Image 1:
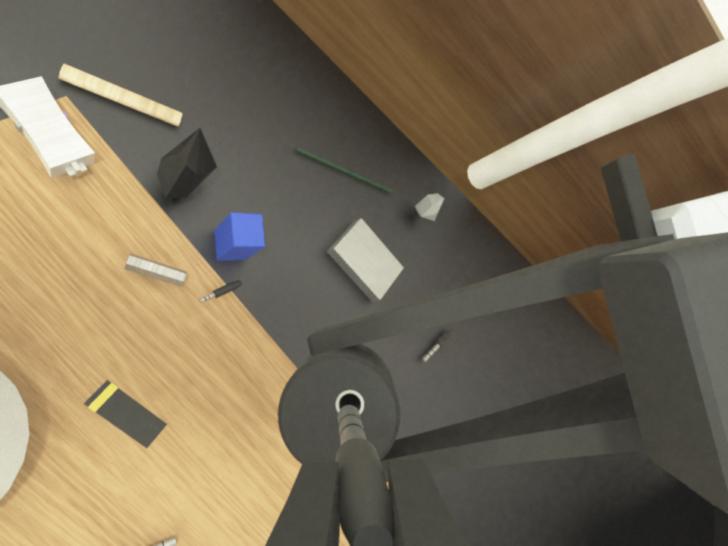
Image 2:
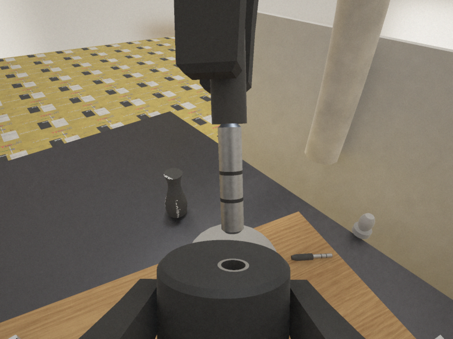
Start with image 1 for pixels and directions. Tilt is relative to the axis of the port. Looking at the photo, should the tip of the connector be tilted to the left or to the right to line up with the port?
To the right.

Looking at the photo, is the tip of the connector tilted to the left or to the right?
To the left.

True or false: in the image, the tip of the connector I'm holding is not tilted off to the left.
False
